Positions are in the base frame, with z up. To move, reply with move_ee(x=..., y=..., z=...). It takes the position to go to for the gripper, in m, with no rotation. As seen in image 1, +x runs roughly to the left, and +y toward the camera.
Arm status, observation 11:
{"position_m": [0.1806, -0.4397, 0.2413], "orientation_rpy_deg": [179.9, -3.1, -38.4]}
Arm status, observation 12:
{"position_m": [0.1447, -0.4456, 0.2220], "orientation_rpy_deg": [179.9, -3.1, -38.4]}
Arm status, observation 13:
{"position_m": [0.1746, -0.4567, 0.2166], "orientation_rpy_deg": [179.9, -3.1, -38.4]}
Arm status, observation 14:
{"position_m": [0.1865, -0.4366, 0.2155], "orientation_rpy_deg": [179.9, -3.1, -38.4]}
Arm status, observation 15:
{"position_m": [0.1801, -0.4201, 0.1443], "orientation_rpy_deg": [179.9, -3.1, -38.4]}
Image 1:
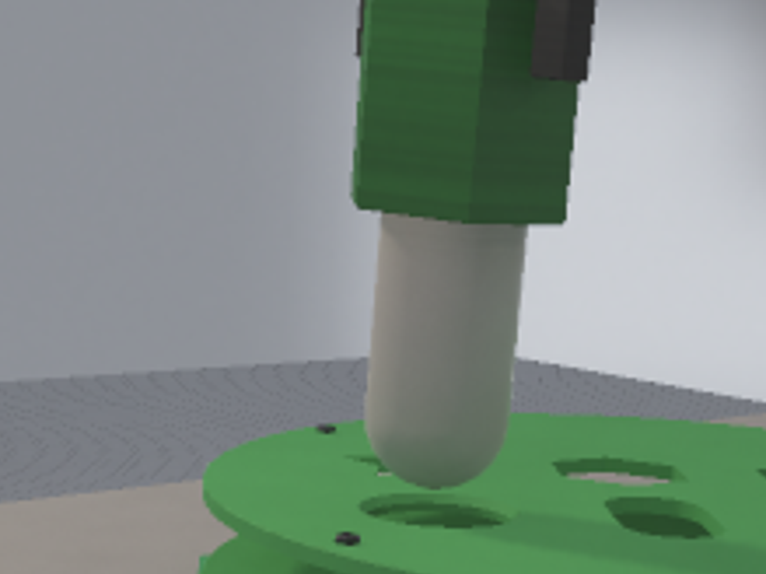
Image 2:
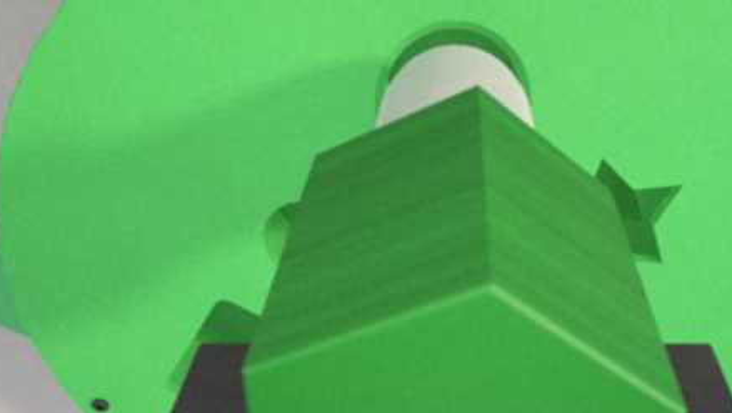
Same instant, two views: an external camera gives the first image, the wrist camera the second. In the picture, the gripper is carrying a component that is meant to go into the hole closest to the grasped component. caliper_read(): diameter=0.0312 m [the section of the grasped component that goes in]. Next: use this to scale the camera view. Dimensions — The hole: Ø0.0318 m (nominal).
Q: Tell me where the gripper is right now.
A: [0.1801, -0.4201, 0.1443]
